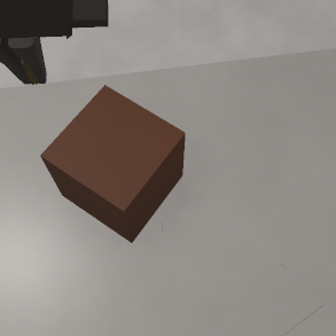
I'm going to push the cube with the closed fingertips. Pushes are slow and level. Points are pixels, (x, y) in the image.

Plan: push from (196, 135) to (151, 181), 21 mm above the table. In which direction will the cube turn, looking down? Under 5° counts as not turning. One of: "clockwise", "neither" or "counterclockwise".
clockwise
